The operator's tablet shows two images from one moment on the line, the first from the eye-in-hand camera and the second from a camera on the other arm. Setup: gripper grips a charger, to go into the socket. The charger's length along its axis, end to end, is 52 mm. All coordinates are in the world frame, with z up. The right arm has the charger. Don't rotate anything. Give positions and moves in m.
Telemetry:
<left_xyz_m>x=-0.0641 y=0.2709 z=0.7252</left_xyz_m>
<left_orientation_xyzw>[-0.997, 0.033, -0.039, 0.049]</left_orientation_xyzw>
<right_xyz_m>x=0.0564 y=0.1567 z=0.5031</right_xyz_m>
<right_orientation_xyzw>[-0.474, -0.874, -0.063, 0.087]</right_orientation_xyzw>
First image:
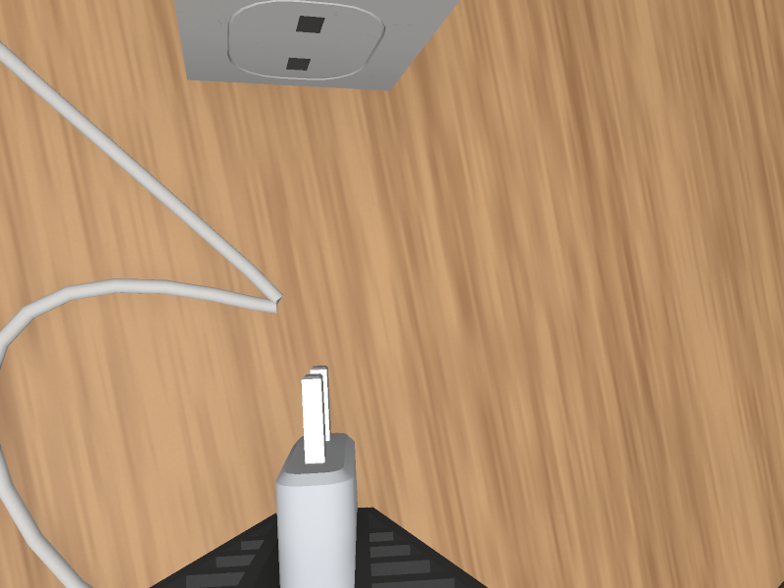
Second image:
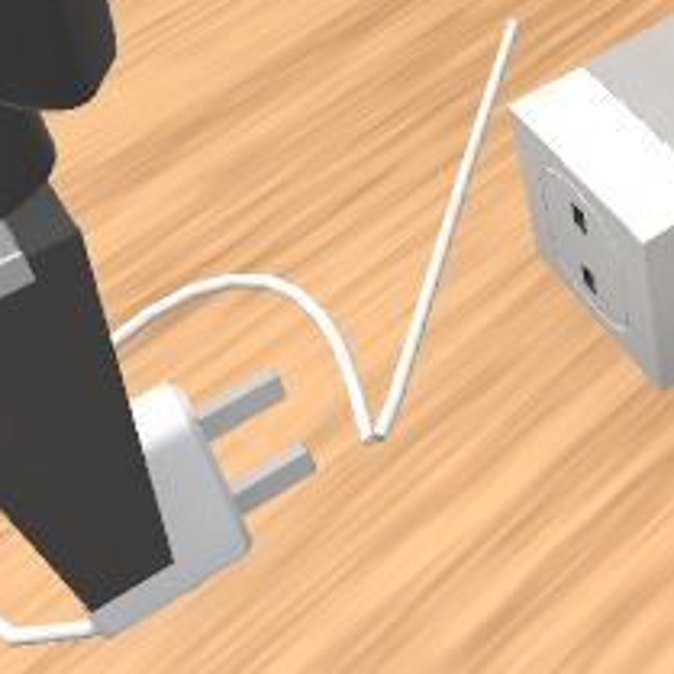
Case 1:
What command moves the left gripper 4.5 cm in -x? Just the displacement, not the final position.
x=-0.0450 y=0.0000 z=0.0000
